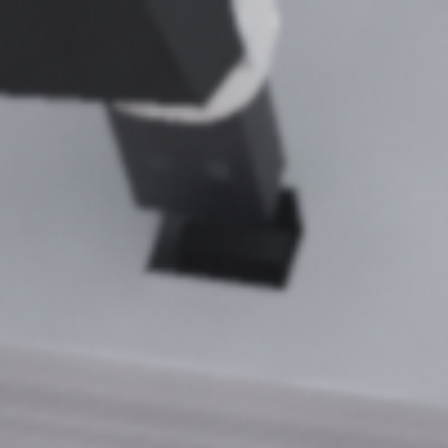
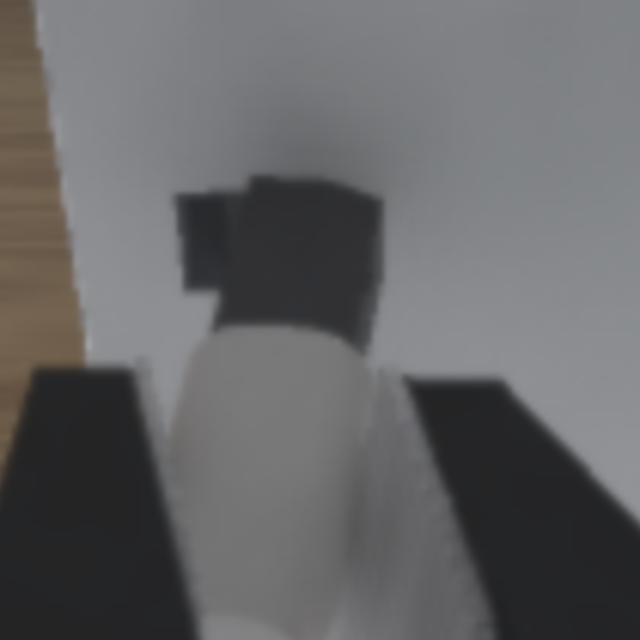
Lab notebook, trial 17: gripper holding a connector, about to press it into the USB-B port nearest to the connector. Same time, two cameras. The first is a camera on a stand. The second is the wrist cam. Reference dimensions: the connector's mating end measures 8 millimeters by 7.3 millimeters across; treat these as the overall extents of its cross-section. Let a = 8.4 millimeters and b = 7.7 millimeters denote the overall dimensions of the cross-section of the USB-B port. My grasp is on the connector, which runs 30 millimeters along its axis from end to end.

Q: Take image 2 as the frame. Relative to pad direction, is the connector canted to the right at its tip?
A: yes
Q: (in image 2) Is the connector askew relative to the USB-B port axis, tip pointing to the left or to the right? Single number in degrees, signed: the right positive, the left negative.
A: 9
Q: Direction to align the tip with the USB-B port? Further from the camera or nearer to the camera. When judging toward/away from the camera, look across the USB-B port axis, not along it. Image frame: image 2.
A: further
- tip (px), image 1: [217, 166]
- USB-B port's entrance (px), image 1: [231, 231]
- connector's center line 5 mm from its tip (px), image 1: [203, 118]
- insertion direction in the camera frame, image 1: [0.01, 0.52, 0.86]
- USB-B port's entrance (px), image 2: [247, 241]
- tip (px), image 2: [318, 226]
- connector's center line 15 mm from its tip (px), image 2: [273, 428]
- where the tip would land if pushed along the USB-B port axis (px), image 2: [318, 217]
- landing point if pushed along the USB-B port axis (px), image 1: [218, 174]
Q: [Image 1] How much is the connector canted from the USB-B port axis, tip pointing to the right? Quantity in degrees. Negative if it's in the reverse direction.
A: 3
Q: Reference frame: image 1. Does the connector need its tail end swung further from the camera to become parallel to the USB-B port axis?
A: yes
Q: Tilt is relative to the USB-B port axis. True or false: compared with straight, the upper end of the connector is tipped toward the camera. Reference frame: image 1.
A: True
